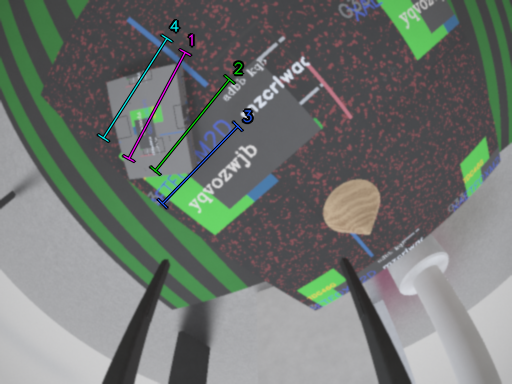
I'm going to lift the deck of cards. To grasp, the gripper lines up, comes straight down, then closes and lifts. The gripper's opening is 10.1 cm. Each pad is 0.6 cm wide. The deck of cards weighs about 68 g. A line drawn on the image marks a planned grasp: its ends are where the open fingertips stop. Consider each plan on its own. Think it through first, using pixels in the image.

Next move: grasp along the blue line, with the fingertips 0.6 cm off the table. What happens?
Open fingertips: (162, 203) and (237, 126)
Way in: clear.
The fingers overlap it by 1.1 cm from their tips.
They meet a corner or a slope.
That's too steep for friction to hold.
Answer: It slips out as the fingers close.

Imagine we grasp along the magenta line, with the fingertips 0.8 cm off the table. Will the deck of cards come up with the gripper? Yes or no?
Open fingertips: (128, 158) and (185, 52)
Way in: a finger hits the deck of cards at (126, 164).
Answer: No
